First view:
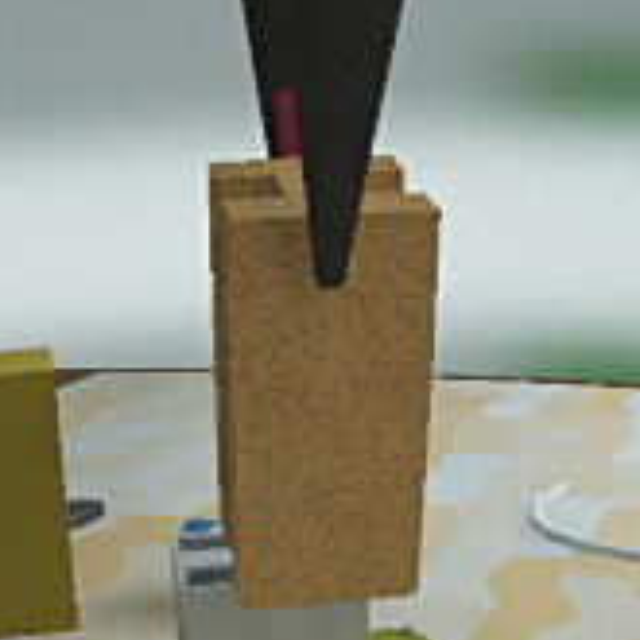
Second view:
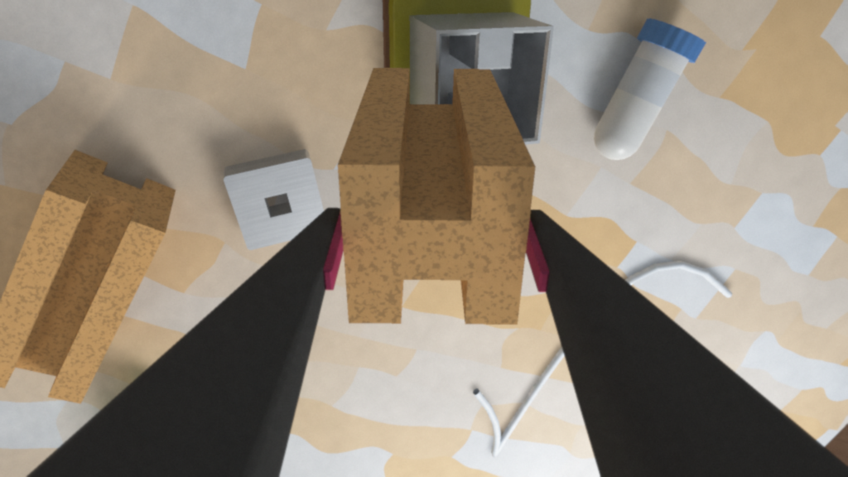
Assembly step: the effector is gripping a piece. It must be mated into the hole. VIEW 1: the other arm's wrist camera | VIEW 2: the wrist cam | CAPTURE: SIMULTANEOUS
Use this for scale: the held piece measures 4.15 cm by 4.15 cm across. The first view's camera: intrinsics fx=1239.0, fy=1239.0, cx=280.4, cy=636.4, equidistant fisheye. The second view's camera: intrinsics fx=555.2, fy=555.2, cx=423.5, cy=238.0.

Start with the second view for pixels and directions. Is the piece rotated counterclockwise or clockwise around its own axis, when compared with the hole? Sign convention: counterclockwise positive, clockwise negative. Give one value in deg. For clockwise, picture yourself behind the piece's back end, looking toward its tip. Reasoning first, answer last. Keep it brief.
Across its tip, its midline runs from (375, 124) to (486, 125)
Matched to the hole, that would run from (375, 124) to (486, 125)
So it's rolled about 0°
=> 0

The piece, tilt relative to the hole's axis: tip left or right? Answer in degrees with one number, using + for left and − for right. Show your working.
Tip at (430, 125)
50 mm back along its center line: (432, 177)
If it were straight, that would be at (478, 176)
The difference has a component of 44.5 px left
At about 3.21 px/mm, that's 44.5 / 3.21 = 13.9 mm
Its back end leans asin(13.9 / 50) = 16° that way, so its tip points right
=> -16

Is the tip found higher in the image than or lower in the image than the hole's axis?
lower

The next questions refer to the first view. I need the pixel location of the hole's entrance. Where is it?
(262, 552)

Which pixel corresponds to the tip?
(314, 554)

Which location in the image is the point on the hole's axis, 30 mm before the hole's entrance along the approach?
(257, 442)

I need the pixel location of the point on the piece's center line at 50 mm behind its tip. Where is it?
(316, 368)

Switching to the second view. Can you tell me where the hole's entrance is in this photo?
(492, 91)

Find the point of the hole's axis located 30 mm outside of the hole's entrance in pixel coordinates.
(525, 113)

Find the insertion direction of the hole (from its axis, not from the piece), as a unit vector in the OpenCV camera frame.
[-0.28, -0.48, 0.83]

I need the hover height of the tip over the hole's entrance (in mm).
7.3 mm

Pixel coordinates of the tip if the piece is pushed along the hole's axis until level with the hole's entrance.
(425, 119)

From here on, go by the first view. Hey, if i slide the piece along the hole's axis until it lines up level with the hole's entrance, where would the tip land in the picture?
(314, 582)

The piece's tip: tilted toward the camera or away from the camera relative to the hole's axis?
away
